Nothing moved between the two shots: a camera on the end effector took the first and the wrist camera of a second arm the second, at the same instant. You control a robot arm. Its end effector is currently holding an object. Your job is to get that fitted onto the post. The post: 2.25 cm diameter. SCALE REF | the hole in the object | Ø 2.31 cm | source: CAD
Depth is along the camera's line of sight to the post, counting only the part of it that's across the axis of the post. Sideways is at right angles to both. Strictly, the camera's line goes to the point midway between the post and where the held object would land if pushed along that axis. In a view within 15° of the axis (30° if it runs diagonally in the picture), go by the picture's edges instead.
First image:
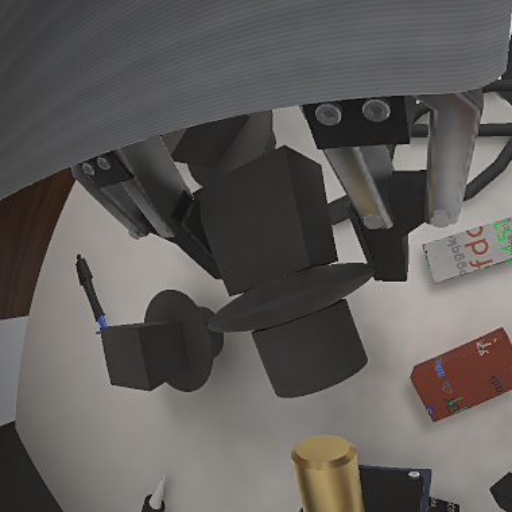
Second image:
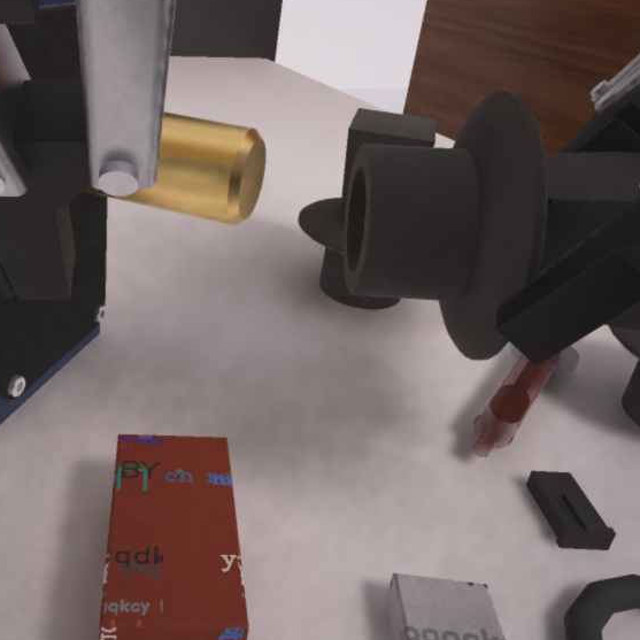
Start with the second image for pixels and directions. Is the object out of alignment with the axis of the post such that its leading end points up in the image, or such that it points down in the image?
down
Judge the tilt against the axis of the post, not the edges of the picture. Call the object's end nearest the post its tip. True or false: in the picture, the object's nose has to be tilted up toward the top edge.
True
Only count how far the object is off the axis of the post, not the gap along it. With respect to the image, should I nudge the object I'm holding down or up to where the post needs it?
up
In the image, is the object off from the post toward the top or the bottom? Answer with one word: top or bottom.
bottom
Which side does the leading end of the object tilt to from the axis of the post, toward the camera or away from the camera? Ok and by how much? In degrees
toward, 16 deg
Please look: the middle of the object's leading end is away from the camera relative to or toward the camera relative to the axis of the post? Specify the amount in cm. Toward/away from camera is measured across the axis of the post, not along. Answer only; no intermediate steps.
away, 0.03 cm
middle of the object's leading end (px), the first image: (321, 376)
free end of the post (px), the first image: (322, 447)
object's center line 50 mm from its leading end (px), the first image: (271, 227)
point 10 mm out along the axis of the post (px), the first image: (318, 421)
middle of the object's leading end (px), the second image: (355, 219)
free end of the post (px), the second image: (252, 179)
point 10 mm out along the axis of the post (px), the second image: (295, 188)
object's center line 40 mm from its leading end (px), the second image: (542, 230)
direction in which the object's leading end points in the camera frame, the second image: [-1.00, -0.06, 0.05]
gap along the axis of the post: 2.46 cm
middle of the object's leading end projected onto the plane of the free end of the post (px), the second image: (249, 197)
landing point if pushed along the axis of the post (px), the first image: (329, 442)
